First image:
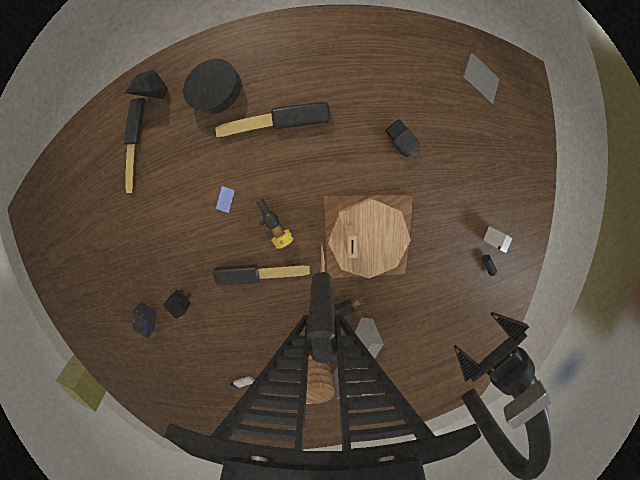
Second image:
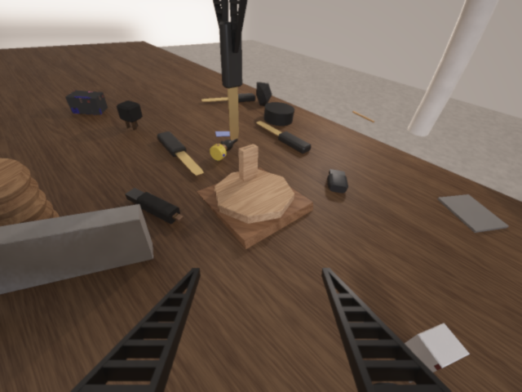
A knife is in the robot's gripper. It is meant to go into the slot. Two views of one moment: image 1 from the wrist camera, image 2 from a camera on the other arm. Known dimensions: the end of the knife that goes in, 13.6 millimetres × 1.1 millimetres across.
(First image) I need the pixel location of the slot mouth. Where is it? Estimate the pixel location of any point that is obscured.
(352, 247)

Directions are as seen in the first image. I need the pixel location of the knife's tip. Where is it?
(322, 249)

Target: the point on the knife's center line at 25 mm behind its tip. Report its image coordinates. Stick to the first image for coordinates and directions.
(322, 261)

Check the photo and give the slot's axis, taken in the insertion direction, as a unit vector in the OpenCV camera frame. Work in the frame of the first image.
[0.00, -0.40, 0.92]

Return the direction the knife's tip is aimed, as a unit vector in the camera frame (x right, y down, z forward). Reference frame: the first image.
[0.00, -0.40, 0.92]

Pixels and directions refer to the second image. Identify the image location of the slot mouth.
(248, 147)

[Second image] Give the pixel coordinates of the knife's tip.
(234, 139)

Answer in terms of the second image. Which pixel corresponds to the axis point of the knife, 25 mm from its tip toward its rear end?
(233, 119)

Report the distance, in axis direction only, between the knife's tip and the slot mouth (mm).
1

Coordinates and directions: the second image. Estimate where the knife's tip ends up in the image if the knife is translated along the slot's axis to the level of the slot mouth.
(234, 139)

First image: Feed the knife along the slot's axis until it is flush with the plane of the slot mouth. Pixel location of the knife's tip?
(322, 249)

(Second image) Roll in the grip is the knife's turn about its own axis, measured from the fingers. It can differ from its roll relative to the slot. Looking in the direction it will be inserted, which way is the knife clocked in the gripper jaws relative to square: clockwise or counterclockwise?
Counterclockwise

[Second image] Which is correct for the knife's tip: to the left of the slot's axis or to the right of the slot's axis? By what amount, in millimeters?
17 mm left

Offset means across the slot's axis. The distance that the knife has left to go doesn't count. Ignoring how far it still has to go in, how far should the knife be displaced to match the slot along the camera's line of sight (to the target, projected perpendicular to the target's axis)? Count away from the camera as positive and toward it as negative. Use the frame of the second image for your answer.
-22 mm

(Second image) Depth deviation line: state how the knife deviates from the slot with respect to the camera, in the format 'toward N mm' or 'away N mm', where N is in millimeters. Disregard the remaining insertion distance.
away 22 mm
